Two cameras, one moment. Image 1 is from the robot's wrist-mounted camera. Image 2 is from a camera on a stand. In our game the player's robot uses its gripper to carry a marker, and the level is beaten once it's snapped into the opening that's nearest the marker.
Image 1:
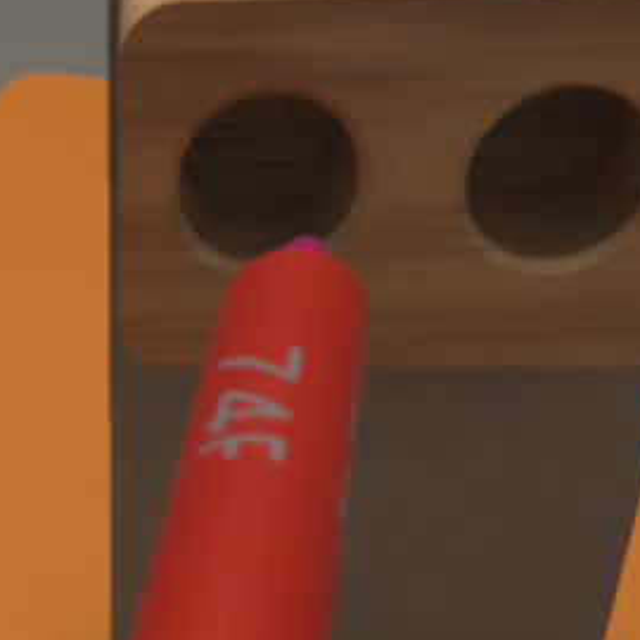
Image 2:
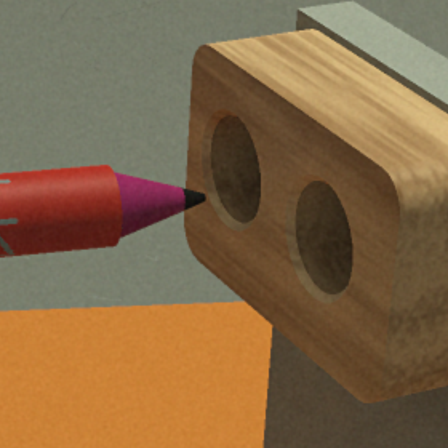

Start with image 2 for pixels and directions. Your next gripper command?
Swing the marker's back end 5° toward the bottom of the picture and 8° nearer to the camera, pivoting on its leading end. Move the marker 4.4 mm toward the top of the picture and 2.7 mm further from the camera. Then slide it straight in.
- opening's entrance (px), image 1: [268, 186]
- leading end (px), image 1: [309, 236]
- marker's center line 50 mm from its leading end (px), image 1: [263, 471]
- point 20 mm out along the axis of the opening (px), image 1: [278, 263]
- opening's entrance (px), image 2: [230, 170]
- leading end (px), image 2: [204, 197]
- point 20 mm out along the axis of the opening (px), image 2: [141, 185]
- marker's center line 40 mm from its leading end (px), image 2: [7, 214]
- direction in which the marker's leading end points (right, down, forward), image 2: [0.95, -0.12, 0.31]
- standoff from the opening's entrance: 8.1 mm
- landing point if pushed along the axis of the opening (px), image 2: [240, 191]
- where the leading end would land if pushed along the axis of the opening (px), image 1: [304, 206]

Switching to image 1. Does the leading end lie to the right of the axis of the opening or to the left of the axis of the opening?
right

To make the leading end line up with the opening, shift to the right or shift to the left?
left
